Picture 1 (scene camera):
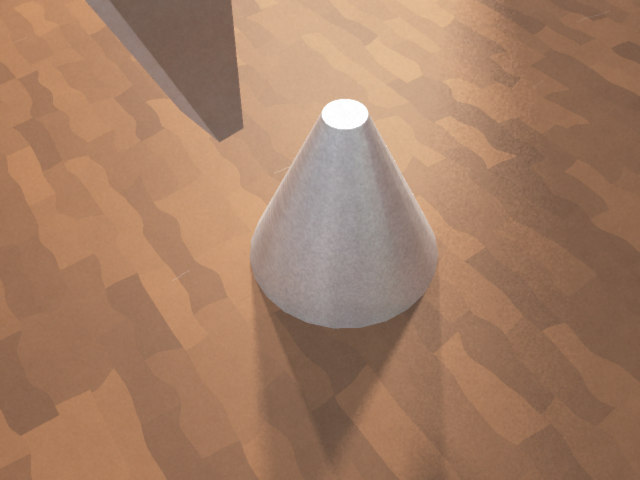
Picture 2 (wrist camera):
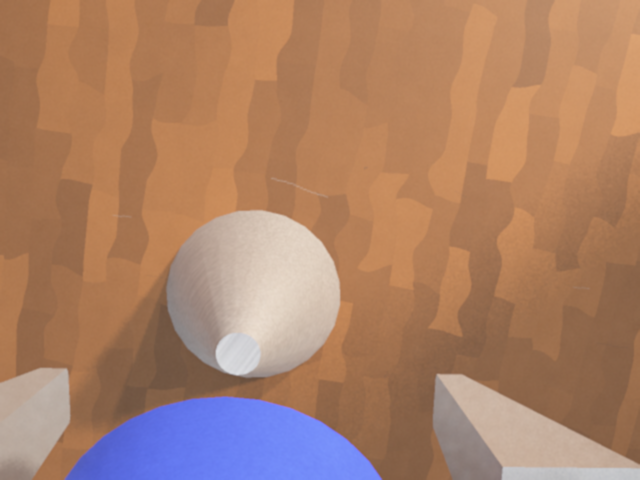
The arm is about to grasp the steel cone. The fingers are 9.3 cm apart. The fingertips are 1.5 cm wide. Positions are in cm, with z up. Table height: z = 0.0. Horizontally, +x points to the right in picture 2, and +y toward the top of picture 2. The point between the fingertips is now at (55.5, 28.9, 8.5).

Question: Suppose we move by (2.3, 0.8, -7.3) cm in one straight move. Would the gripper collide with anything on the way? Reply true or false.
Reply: true

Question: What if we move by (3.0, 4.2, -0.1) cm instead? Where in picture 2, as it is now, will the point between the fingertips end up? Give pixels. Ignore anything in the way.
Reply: (371, 232)

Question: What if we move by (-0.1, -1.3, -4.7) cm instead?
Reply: (260, 371)
